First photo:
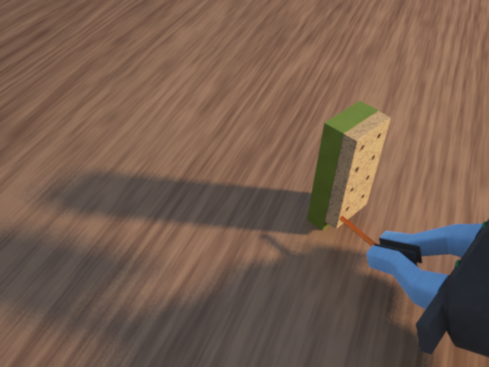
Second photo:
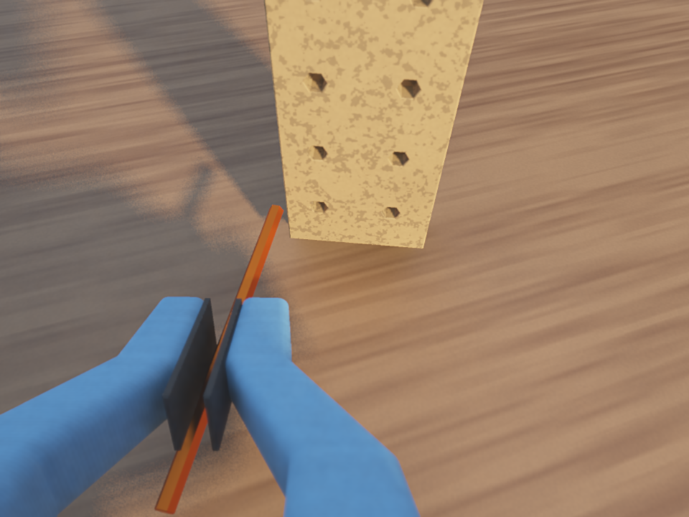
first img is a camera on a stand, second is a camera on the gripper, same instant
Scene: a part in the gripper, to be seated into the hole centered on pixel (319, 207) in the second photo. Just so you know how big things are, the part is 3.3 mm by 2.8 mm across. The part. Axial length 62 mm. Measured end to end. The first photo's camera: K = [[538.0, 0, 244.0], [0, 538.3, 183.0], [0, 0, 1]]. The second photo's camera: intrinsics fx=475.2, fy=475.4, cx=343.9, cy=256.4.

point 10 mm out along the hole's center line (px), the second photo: x=313, y=241
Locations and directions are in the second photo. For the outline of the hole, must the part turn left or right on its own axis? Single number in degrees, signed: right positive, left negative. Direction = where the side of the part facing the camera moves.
0
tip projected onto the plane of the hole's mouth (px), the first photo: x=338, y=215
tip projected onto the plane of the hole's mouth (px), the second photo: x=278, y=201
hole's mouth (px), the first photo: x=346, y=209
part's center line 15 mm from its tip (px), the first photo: x=359, y=233
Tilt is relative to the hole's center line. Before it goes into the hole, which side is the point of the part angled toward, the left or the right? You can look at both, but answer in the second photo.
It's angled toward the right.
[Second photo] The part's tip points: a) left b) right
b
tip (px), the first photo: x=340, y=217
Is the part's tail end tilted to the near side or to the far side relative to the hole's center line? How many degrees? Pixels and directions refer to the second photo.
3 degrees to the far side
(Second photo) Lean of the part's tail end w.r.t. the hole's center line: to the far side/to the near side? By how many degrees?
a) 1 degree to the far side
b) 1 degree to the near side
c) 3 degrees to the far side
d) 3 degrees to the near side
c
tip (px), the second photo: x=276, y=208
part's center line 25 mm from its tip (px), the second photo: x=241, y=303
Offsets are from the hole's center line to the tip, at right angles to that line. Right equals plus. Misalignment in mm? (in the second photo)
-9.2 mm
